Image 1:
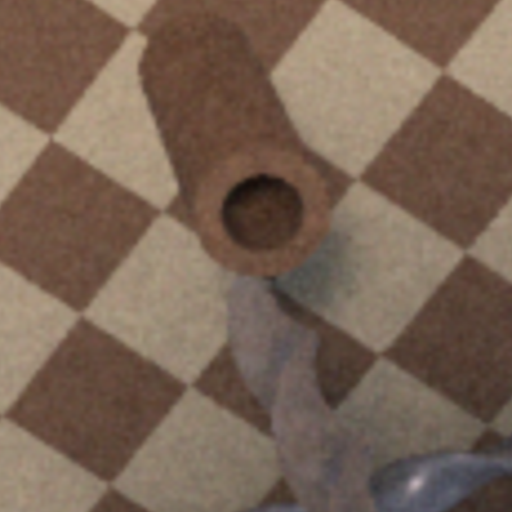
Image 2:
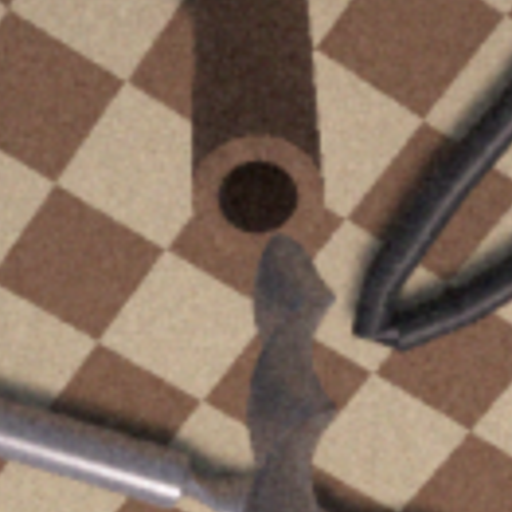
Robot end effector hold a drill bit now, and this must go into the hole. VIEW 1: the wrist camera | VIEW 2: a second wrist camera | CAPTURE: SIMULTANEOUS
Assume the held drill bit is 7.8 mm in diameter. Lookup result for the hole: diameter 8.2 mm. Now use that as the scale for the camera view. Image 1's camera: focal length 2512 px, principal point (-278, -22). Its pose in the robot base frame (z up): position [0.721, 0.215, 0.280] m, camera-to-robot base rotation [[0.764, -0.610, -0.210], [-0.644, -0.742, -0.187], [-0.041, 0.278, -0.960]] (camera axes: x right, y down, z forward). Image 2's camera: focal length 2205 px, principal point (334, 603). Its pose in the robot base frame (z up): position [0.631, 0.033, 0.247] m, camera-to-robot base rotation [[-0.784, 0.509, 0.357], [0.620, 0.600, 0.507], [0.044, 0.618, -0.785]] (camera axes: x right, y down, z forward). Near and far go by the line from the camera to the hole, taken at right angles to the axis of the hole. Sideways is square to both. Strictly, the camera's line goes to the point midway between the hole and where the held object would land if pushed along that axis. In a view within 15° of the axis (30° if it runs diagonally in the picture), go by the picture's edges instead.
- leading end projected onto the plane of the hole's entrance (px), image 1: (228, 235)
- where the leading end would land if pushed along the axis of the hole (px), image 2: (290, 176)
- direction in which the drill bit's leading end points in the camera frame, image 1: [0.00, -0.31, 0.95]
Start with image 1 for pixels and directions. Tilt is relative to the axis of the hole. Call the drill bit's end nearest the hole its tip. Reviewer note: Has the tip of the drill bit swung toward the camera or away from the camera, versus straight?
The tip has swung 3° toward the camera.
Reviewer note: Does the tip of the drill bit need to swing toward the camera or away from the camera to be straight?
The tip needs to swing 3° away from the camera.
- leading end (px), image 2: (295, 266)
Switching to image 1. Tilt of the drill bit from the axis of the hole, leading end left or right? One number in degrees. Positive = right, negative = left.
-1
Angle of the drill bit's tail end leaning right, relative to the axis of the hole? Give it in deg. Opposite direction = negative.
1
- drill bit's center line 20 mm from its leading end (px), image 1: (305, 410)
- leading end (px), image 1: (257, 308)
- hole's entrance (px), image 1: (262, 213)
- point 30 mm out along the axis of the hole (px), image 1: (318, 339)
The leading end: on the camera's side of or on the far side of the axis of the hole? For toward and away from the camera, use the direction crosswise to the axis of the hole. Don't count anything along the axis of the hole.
far side
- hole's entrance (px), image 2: (257, 197)
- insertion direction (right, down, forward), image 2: [-0.04, -0.62, 0.79]
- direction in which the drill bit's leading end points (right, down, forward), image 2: [0.00, -0.59, 0.81]
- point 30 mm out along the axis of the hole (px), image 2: (263, 355)
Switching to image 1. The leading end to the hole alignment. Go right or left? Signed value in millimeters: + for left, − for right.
-4
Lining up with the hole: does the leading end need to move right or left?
right
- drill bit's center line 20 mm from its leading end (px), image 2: (292, 375)
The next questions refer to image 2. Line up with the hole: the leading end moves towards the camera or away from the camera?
away
